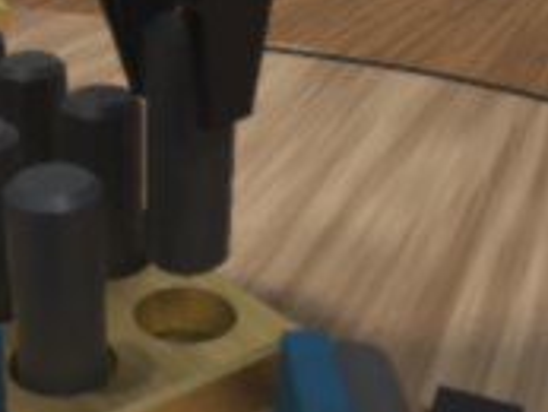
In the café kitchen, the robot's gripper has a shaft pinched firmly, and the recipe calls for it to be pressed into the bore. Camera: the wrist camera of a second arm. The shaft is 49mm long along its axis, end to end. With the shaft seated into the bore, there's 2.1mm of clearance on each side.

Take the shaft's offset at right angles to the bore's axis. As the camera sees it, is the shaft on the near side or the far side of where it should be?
the far side
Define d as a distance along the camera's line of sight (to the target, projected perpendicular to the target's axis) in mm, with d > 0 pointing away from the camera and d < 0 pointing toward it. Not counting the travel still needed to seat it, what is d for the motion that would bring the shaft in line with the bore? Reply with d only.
-2.1
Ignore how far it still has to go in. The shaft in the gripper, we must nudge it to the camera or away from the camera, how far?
To the camera, 2.1 mm.
